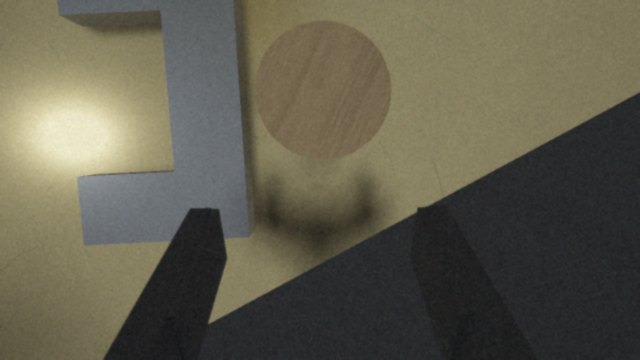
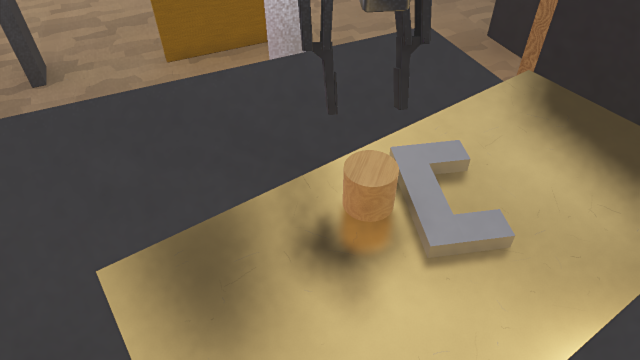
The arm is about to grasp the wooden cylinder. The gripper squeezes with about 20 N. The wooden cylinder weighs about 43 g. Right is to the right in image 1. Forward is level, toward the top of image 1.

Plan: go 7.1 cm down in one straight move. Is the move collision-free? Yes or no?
No
